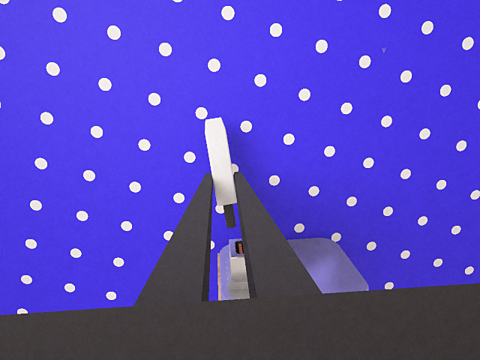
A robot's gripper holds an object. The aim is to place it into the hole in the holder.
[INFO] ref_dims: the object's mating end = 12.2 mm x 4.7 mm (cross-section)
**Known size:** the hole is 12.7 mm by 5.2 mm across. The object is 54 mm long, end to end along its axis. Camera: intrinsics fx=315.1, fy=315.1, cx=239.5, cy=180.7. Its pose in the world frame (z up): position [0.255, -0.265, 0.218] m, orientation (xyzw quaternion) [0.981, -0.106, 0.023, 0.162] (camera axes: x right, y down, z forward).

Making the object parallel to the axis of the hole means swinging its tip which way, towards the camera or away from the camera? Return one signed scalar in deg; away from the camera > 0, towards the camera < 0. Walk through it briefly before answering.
If it were straight, the object would be seen about 64° from end-on
It's seen about 79° from end-on
Its back end leans 79 - 64 = 15° away from the camera, so its tip points towards the camera
Answer: 15
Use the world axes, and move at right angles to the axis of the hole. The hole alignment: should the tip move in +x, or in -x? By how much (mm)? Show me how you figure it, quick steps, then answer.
Move right ≈ 4.2 mm, along [0.98, -0.17, 0.05]
Move away from the camera ≈ -2.6 mm, along [0.05, -0.01, -1.00]
x: 4.2 × 0.98 + -2.6 × 0.05 = 4.0 mm
Answer: +x, 4.0 mm
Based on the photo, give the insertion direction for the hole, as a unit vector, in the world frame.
[-0.17, -0.98, 0.00]
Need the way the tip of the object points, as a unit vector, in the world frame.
[-0.05, -0.96, 0.26]
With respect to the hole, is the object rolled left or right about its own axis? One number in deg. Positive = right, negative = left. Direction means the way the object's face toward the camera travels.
-1
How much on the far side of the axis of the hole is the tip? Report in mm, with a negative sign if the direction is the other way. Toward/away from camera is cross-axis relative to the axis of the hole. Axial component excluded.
2.6
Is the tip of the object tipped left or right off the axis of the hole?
Right
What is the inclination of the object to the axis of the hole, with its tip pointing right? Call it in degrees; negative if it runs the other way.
7
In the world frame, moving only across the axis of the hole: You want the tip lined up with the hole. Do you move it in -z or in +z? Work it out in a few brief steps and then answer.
Move right ≈ 4.2 mm, along [0.98, -0.17, 0.05]
Move away from the camera ≈ -2.6 mm, along [0.05, -0.01, -1.00]
z: 4.2 × 0.05 + -2.6 × -1.0 = 2.8 mm
Answer: +z
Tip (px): [231, 225]
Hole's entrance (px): [240, 247]
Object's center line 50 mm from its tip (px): [214, 127]
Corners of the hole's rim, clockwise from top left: [234, 241], [244, 240], [246, 253], [236, 254]
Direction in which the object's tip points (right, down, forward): [0.16, 0.98, 0.07]
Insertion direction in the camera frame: [0.03, 0.95, 0.32]
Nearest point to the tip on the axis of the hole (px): [239, 227]
